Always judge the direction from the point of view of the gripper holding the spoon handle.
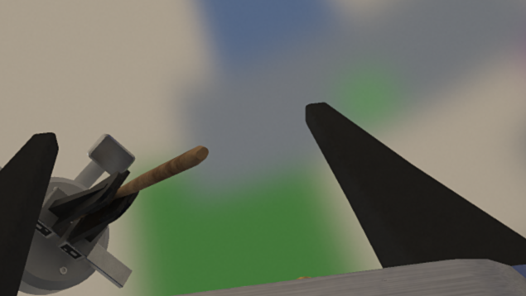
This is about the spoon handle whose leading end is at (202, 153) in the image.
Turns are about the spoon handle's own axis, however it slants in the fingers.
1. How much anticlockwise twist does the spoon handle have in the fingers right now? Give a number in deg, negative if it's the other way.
16
